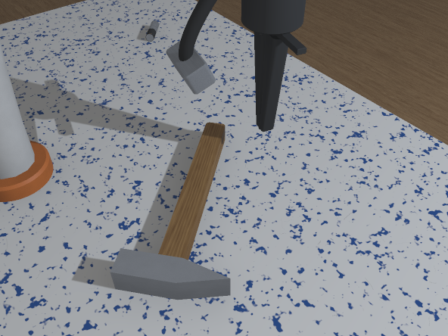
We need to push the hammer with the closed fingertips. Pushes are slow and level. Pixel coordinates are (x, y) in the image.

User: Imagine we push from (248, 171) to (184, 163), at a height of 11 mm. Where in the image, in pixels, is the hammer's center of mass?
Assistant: (166, 263)

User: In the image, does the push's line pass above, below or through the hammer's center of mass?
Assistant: Above it

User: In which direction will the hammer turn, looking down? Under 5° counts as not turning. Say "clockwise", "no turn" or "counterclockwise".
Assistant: counterclockwise
